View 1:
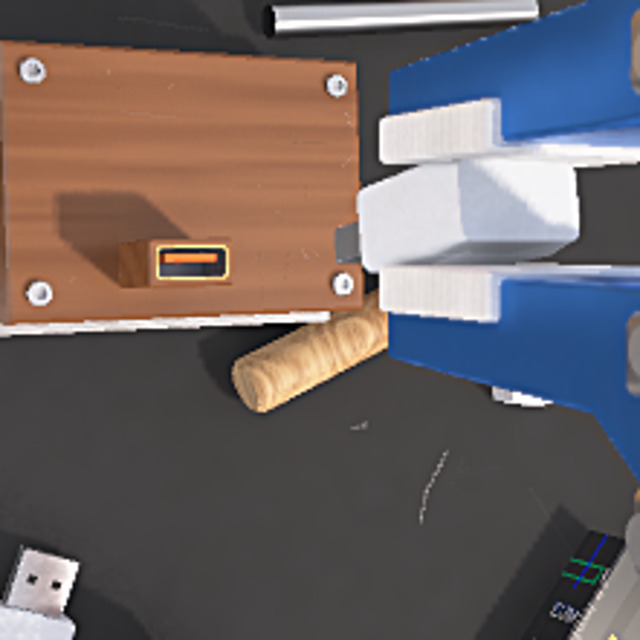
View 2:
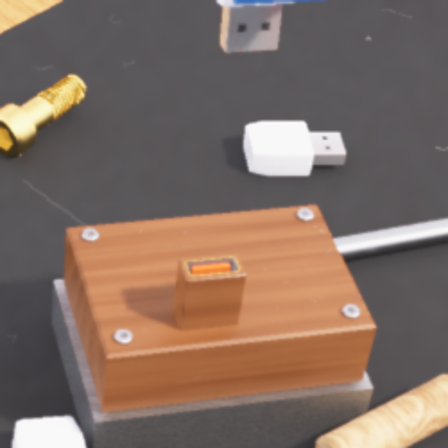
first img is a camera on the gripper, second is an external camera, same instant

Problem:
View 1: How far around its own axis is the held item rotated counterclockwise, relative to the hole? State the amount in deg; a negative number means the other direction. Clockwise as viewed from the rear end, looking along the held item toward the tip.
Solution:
-1
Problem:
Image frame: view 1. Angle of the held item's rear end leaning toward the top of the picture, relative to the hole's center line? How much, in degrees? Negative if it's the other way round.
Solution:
6
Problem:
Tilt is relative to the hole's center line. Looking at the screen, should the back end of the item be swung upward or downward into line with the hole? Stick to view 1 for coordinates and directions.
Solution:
downward
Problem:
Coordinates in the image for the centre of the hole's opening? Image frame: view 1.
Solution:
(192,262)
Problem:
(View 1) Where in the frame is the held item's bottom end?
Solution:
(374,246)
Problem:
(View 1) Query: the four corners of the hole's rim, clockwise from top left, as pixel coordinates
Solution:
(157,248), (225,247), (226,276), (158,277)
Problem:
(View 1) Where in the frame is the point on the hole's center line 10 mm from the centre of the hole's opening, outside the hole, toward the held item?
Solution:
(213,260)
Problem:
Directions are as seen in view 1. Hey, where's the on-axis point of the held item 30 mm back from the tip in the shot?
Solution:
(509,203)
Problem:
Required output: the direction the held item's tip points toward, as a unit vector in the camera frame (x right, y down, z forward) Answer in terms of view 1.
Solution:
[-0.44, 0.12, 0.89]
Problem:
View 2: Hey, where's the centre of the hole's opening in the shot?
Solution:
(212,266)
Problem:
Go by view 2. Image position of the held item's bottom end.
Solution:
(248,46)
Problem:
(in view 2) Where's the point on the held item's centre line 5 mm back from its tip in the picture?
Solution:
(250,25)
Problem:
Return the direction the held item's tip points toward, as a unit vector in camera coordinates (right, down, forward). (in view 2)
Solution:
[-0.06, 0.74, 0.67]
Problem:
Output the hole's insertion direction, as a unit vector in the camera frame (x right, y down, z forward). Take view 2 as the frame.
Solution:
[-0.09, 0.67, 0.74]
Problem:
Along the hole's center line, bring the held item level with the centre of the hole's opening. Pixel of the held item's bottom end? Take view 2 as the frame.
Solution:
(216,266)
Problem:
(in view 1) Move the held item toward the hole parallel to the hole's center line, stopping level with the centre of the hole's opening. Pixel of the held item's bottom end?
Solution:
(197,262)
